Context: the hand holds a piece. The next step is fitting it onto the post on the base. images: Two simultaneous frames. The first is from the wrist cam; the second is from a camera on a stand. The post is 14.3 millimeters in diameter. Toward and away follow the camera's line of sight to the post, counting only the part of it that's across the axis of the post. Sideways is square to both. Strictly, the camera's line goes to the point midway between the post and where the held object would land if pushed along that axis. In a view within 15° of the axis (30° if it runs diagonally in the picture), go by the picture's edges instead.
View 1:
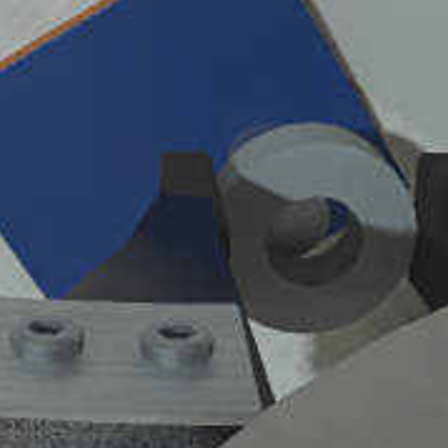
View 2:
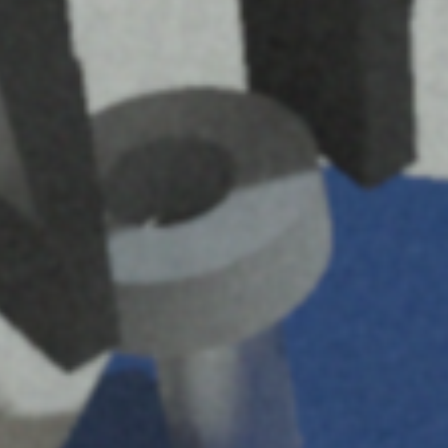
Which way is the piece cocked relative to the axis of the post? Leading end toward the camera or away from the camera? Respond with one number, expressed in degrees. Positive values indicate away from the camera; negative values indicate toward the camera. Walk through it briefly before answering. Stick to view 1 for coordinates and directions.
Leading end at (303, 216)
10 mm back along its center line: (314, 241)
If it were straight, that would be at (312, 241)
The difference has a component of 0.8 px away from the camera
At about 6.03 px/mm, that's 0.8 / 6.03 = 0.1 mm
Its tail end leans asin(0.1 / 10) = 1° that way, so its leading end points toward the camera
Final answer: -1

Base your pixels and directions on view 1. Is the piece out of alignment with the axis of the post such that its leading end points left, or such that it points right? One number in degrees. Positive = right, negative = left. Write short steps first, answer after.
Leading end at (303, 216)
10 mm back along its center line: (314, 241)
If it were straight, that would be at (312, 241)
The difference has a component of 1.8 px right
At about 6.8 px/mm, that's 1.8 / 6.8 = 0.3 mm
Its tail end leans asin(0.3 / 10) = 2° that way, so its leading end points left
Final answer: -2

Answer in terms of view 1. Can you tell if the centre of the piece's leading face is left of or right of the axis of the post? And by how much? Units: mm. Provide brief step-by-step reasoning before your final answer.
Leading end at (303, 216), post at (285, 219)
Gap along the axis ≈ 0.6 mm
Pushed straight on, it lands at (302, 215)
Its miss has a component of 17.8 px right
Scale that way ≈ 6.36 px/mm
Offset = 17.8 / 6.36 = 2.8 mm
Final answer: 2.8 mm right

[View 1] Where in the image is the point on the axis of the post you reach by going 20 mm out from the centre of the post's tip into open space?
(302, 273)

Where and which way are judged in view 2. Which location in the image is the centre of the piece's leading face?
(184, 257)

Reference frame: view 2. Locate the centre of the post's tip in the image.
(201, 246)

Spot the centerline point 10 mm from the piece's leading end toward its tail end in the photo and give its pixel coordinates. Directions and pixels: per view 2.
(168, 183)

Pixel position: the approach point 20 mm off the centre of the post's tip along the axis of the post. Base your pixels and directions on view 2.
(175, 93)

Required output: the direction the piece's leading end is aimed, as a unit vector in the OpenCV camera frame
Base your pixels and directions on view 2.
[0.22, 0.68, 0.70]

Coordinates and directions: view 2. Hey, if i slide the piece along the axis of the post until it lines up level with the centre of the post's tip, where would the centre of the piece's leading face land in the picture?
(185, 261)
